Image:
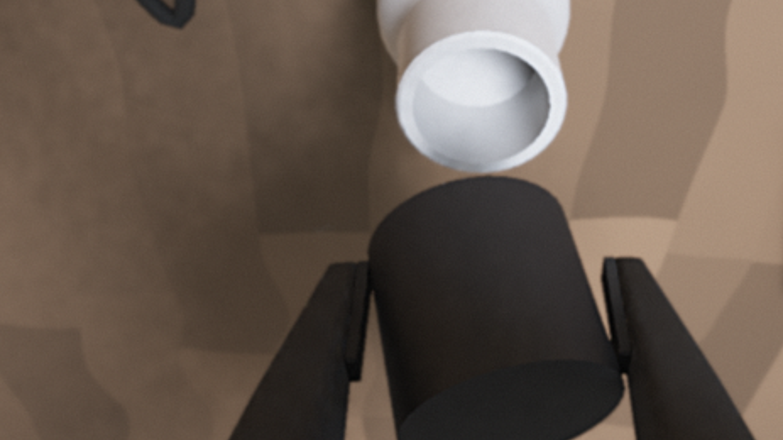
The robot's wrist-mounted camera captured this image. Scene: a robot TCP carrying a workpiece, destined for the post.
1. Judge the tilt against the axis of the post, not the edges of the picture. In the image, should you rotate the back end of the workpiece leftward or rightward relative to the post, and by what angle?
Leftward, 9°

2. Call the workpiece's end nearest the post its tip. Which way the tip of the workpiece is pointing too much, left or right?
It points too much to the left.

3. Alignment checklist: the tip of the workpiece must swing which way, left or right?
right

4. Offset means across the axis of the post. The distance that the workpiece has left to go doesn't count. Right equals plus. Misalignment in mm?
-3 mm

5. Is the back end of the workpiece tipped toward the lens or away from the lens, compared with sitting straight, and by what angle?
Away from the lens, 9°

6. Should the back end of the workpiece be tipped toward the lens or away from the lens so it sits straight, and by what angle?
Toward the lens, 9°

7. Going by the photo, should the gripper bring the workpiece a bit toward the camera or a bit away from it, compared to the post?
A bit toward the camera, 11 mm.
